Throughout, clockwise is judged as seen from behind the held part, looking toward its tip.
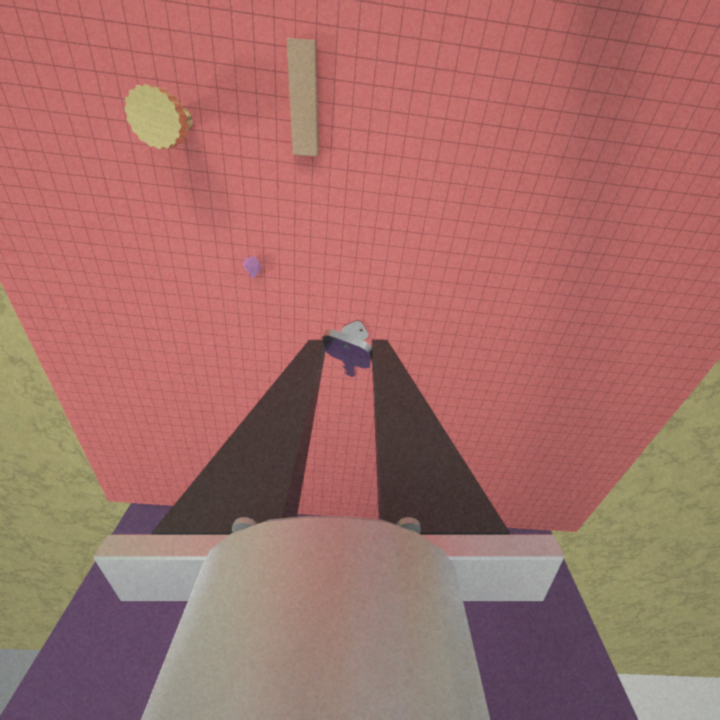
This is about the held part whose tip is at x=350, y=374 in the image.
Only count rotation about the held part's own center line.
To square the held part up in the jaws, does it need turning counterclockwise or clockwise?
counterclockwise
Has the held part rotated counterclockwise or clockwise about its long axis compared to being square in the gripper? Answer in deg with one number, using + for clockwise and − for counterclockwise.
22
